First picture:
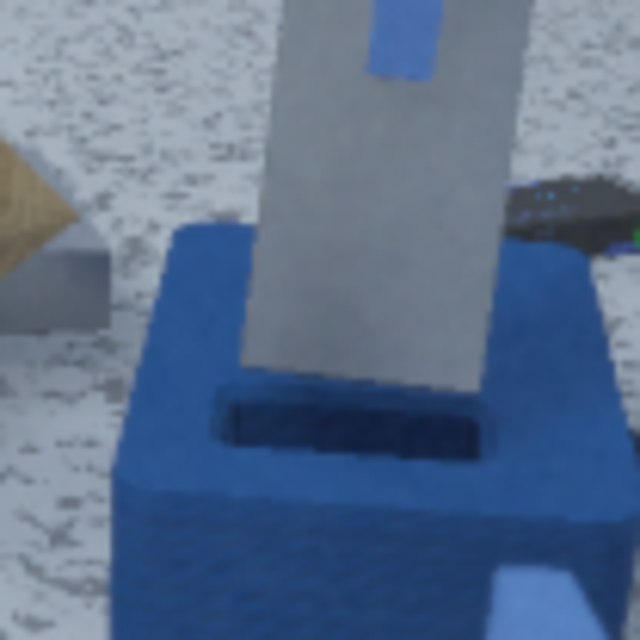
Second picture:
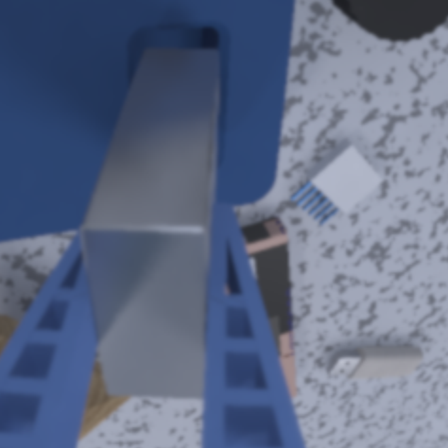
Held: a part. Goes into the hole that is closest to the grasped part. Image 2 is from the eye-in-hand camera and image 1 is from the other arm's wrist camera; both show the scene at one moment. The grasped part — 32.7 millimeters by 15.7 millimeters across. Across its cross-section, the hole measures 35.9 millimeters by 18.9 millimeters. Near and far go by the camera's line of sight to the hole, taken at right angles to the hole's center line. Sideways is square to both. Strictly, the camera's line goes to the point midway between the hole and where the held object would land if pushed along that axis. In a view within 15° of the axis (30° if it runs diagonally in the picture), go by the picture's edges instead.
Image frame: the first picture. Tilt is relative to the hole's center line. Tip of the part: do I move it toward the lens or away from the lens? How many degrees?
Away from the lens, 18°

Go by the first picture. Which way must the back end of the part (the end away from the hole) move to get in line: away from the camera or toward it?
Toward it

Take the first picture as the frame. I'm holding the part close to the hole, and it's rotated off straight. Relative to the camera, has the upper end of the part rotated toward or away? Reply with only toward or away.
away

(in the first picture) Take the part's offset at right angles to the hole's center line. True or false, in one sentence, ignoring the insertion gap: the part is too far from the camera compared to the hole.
True, it is too far from the camera.

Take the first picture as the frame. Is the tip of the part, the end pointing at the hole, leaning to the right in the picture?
No

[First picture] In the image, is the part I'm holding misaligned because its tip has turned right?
No

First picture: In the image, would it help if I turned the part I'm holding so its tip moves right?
Yes
